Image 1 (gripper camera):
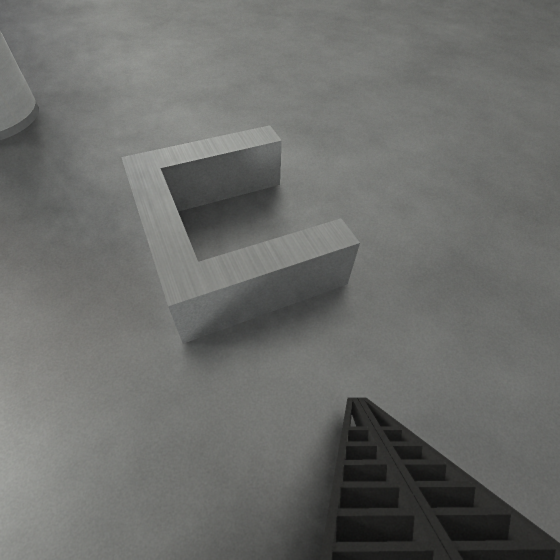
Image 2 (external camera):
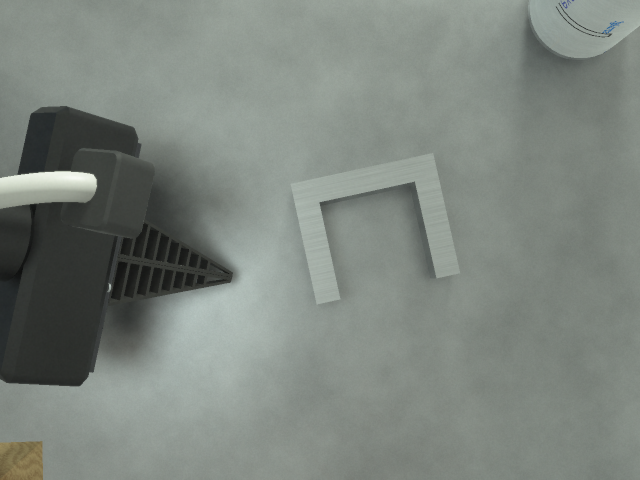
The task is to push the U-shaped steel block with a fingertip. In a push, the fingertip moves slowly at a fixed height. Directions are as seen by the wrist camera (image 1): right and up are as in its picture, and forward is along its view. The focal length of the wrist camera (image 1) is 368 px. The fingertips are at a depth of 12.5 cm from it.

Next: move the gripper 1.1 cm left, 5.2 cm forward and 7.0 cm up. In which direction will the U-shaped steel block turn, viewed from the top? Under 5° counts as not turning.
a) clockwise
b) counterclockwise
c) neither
b

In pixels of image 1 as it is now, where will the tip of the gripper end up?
(310, 223)

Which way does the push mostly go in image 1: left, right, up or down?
up

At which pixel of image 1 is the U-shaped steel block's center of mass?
(214, 224)

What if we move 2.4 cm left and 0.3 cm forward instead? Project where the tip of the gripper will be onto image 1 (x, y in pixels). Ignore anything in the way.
(287, 401)
